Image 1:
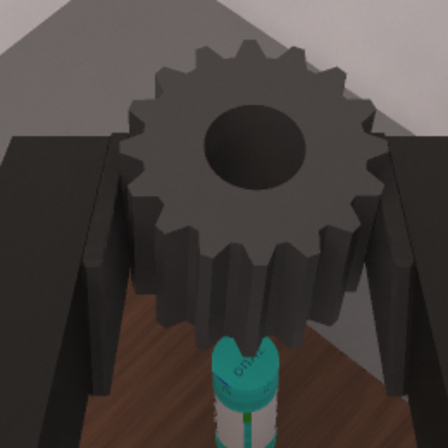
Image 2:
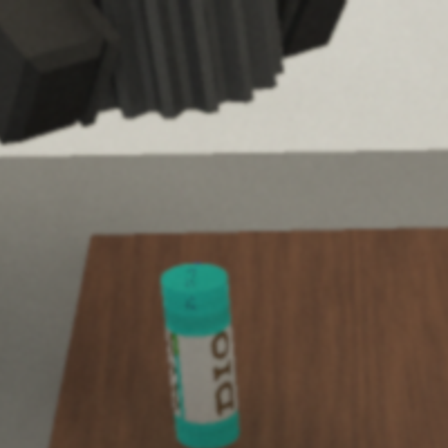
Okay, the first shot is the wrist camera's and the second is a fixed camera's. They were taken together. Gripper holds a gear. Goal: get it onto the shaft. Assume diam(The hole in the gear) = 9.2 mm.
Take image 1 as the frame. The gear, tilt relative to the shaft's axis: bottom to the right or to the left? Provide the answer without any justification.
Left
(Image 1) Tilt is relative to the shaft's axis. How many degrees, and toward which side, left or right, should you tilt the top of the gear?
3 degrees, left
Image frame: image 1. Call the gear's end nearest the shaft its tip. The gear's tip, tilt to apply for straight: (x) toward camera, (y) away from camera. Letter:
x
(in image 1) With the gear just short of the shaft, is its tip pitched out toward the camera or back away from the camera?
Back away from the camera
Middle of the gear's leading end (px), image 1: (244, 247)
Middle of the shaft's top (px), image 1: (245, 359)
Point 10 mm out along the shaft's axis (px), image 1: (245, 318)
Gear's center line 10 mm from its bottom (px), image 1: (249, 196)
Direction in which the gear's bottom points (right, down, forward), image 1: [-0.05, 0.54, 0.84]
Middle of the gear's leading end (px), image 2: (177, 79)
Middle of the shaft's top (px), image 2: (194, 277)
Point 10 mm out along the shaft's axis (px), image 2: (187, 200)
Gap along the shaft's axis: 24.9 mm
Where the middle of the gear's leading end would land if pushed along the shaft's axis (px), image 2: (194, 277)
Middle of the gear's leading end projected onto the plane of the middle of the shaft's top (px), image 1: (245, 359)
